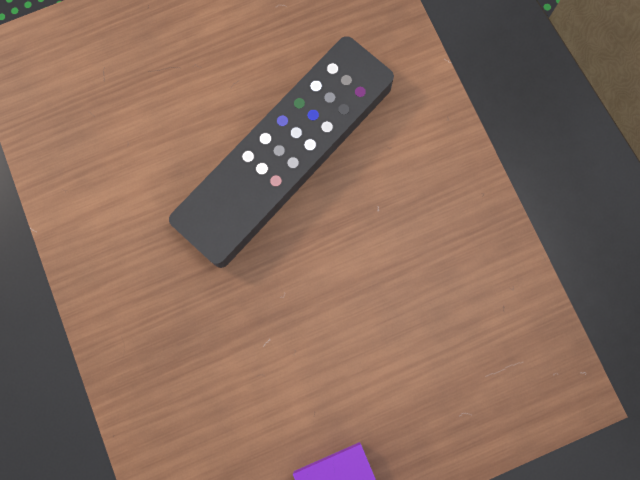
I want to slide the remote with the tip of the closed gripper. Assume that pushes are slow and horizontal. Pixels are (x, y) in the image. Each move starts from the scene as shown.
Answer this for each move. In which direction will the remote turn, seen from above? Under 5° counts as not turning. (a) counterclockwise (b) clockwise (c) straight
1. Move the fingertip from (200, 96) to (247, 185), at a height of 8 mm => a
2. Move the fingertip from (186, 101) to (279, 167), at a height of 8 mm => a
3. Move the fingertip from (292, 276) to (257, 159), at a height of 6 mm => b
